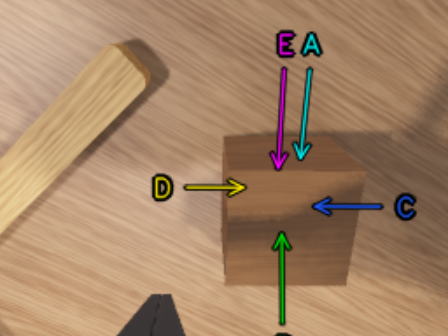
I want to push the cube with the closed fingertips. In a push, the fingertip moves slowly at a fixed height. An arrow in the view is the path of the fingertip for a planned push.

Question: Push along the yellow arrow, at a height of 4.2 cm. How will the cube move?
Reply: It slides, and turns clockwise by about 10° (seen from above).
